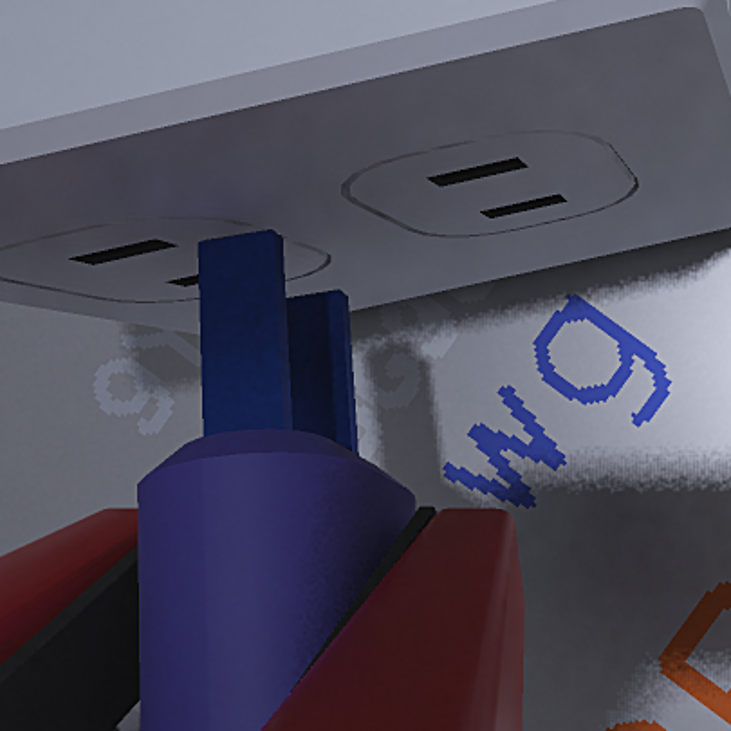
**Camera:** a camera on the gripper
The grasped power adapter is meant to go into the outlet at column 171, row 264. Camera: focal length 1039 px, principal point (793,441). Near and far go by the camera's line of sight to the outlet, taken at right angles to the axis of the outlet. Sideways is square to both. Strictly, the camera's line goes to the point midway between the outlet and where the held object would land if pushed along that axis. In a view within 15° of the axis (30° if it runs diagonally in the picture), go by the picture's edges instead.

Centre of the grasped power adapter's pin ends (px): (278,267)
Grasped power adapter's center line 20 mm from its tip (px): (289,483)
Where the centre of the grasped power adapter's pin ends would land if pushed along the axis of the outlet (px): (271,233)
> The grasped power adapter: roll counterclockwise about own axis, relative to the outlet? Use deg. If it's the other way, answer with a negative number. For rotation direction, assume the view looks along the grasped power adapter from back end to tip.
-4.4
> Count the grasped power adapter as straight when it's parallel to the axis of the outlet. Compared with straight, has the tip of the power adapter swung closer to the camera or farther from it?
farther
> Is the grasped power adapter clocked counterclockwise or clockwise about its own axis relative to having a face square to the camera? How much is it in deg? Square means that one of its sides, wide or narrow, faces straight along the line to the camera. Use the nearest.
Counterclockwise, 25.4 deg
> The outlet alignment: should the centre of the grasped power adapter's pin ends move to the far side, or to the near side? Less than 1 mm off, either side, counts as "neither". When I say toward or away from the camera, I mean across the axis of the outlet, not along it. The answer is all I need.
Far side
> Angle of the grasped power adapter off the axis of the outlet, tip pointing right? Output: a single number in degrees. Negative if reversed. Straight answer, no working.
7.7
